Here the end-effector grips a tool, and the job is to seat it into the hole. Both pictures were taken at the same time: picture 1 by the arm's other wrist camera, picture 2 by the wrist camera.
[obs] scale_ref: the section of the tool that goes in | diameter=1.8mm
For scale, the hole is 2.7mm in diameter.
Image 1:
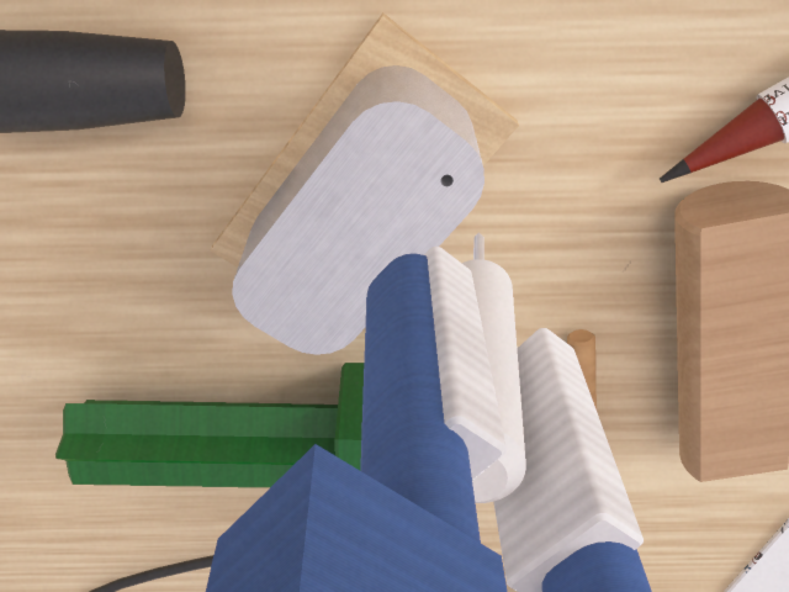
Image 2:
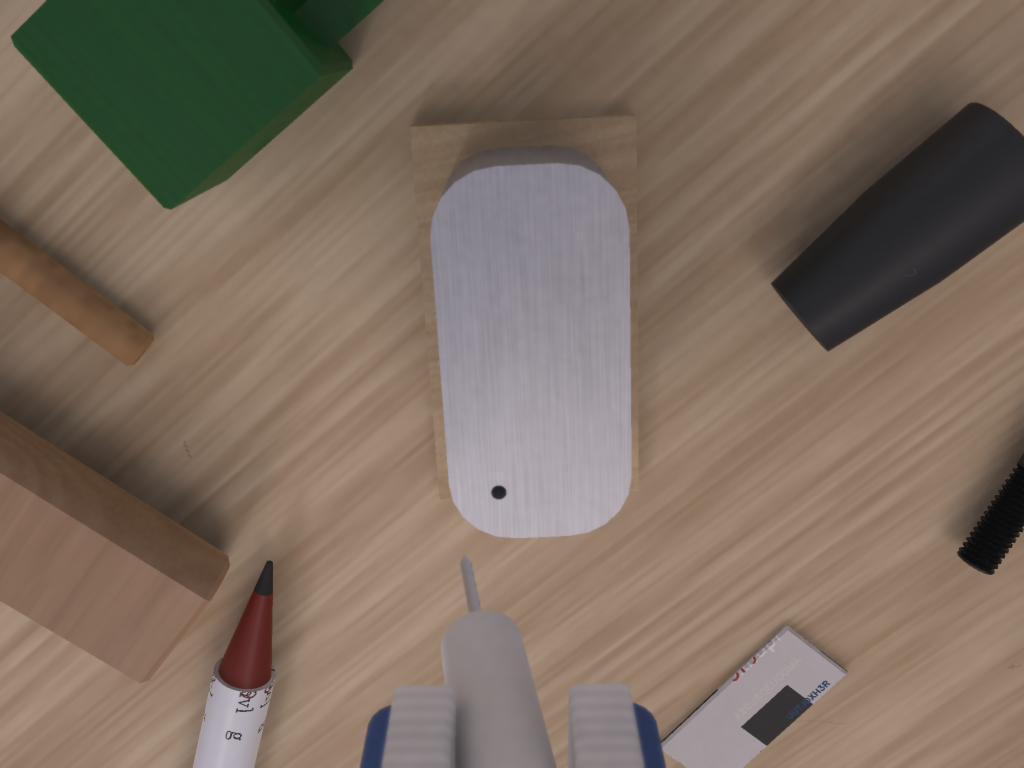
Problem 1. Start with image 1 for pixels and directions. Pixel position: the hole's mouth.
[447, 180]

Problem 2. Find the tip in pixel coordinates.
[479, 233]

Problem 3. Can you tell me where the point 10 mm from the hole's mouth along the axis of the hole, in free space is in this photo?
[450, 201]

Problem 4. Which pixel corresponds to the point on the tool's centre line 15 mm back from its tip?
[478, 266]

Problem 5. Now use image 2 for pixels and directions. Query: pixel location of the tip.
[464, 555]

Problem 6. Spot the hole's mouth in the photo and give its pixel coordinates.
[498, 492]

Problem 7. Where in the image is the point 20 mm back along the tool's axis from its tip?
[478, 629]

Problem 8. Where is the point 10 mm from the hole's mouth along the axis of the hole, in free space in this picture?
[498, 519]

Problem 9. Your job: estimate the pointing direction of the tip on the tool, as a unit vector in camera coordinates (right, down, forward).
[-0.14, -0.33, 0.93]

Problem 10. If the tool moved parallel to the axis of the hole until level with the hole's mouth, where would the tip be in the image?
[468, 500]

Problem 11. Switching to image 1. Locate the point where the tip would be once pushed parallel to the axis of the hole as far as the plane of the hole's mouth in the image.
[470, 190]

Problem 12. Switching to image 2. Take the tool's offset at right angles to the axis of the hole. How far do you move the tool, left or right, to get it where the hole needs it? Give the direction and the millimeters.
5.1 mm right

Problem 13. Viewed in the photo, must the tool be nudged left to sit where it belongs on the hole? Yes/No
No

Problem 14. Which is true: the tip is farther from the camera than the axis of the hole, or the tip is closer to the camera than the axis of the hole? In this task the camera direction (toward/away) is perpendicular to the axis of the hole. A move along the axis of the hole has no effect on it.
farther

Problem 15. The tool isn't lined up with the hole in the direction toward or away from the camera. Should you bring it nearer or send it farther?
Nearer

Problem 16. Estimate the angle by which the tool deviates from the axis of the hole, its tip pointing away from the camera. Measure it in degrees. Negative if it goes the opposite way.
0

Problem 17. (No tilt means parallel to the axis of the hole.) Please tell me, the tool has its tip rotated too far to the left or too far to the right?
Too far to the left.

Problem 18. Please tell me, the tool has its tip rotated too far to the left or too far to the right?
Too far to the left.
